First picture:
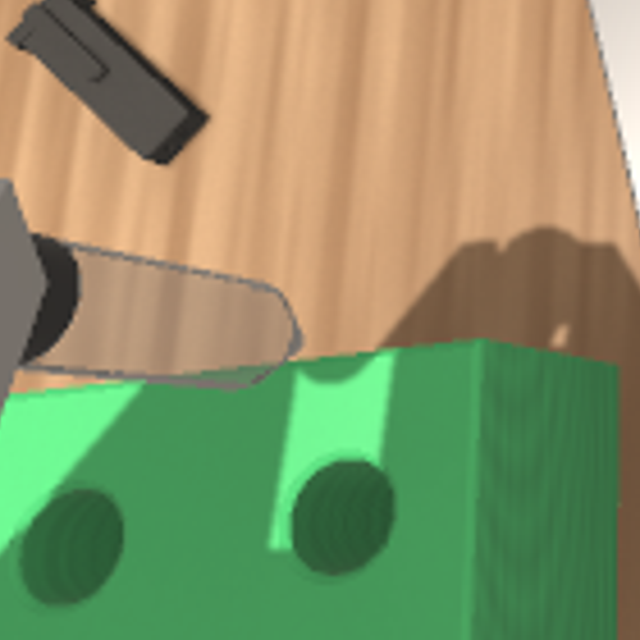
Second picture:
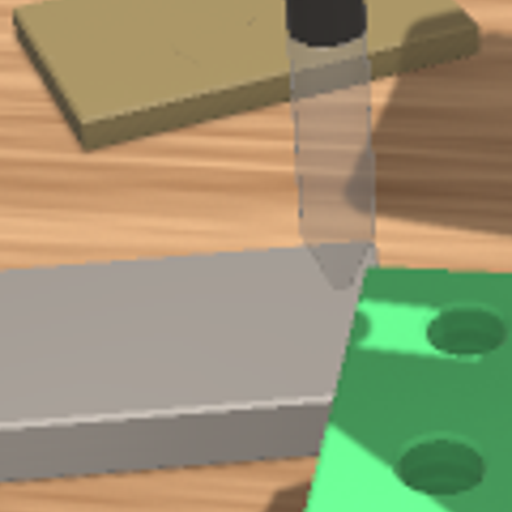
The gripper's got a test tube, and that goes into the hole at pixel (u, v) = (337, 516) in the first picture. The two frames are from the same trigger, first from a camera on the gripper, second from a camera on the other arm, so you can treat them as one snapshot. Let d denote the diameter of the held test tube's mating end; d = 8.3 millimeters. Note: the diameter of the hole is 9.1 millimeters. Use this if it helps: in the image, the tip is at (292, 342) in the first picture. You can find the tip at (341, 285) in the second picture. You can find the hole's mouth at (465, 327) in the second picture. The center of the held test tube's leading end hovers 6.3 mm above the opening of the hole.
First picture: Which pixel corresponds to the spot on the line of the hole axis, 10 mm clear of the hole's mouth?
(273, 518)

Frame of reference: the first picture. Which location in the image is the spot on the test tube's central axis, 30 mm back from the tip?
(52, 306)

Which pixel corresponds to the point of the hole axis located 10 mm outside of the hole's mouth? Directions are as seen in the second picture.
(464, 255)

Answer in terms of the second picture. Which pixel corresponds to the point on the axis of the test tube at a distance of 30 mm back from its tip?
(328, 55)

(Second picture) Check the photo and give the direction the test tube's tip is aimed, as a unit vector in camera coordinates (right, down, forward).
[0.04, 0.86, 0.52]

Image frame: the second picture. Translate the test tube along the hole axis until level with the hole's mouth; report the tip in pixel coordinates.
(343, 330)

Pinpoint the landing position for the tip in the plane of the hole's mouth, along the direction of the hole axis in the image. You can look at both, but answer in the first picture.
(330, 348)

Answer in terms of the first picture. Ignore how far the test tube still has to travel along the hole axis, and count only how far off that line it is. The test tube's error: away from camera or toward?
Away from the camera.

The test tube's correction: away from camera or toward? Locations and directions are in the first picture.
Toward the camera.
